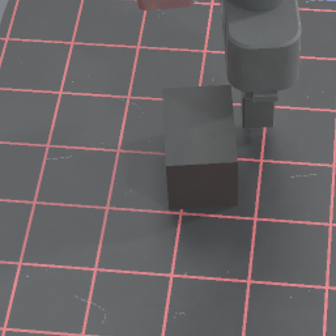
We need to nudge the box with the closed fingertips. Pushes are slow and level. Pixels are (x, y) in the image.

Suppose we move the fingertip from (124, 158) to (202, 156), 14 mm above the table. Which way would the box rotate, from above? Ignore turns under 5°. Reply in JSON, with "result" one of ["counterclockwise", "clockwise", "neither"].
{"result": "neither"}
